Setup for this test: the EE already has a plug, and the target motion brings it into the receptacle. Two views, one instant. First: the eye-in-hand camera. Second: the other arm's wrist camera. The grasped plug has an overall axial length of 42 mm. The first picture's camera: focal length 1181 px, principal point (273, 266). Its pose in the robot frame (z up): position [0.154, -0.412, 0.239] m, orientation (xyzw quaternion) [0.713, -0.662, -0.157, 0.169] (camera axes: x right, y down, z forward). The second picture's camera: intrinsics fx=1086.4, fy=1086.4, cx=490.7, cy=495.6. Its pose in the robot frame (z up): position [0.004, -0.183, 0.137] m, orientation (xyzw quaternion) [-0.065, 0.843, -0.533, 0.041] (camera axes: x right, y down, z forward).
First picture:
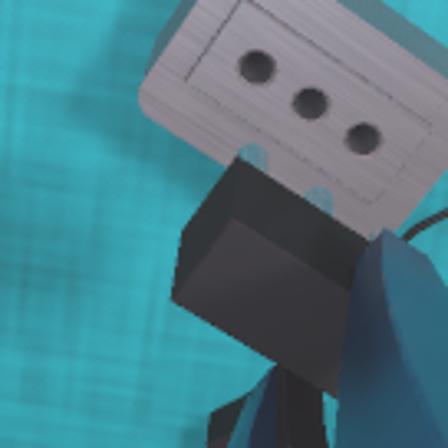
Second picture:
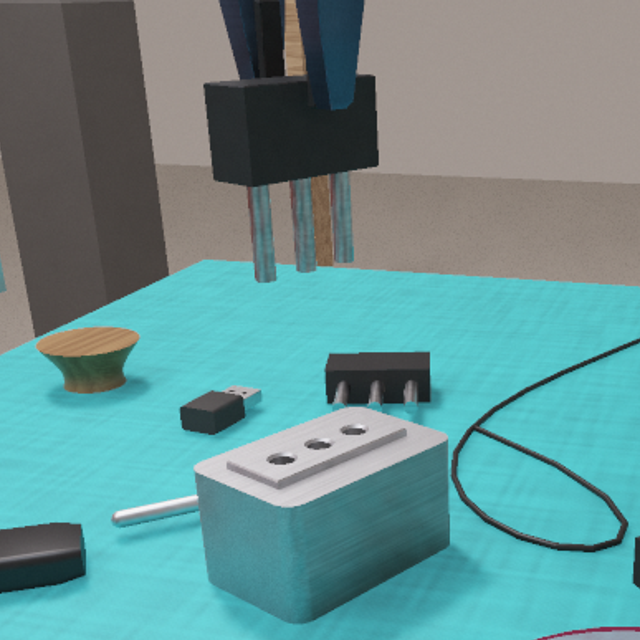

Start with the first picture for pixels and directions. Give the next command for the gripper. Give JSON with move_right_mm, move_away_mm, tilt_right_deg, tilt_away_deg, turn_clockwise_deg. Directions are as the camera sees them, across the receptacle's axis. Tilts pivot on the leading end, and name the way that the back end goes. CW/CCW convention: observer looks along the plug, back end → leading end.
{"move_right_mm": 0.0, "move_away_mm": 0.0, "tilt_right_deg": 0, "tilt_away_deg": 0, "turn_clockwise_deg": 0}
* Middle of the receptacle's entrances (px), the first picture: (310, 105)
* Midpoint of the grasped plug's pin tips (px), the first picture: (318, 200)
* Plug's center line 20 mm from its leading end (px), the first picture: (323, 259)
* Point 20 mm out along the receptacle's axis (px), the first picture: (314, 144)
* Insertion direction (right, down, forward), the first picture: [0.00, -0.45, 0.89]
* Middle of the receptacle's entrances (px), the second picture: (319, 443)
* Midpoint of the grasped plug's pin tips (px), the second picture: (306, 270)
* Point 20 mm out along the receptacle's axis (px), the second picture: (313, 366)
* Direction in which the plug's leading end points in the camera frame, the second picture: [0.00, 0.90, 0.43]
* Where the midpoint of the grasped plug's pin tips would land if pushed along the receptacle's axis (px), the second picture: (319, 443)
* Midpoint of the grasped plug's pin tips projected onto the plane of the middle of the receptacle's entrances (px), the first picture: (310, 105)
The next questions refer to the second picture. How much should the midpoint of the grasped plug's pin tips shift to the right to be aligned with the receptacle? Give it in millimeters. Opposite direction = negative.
0.0
